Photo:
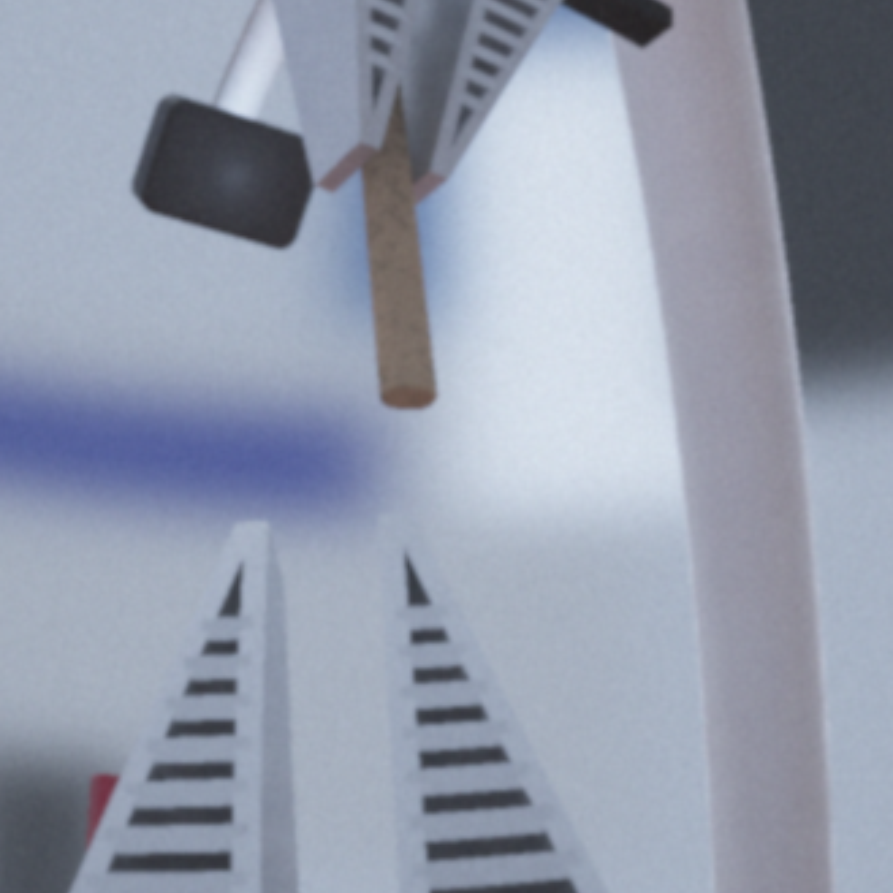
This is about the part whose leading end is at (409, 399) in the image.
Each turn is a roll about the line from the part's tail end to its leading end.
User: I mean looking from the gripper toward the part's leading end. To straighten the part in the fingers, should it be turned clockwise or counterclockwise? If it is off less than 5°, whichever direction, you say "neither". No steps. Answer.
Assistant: Counterclockwise
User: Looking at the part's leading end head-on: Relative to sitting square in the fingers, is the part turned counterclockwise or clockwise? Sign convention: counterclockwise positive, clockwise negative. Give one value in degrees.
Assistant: 17
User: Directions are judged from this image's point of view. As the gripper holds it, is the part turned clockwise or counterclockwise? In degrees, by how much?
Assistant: Counterclockwise, 17°
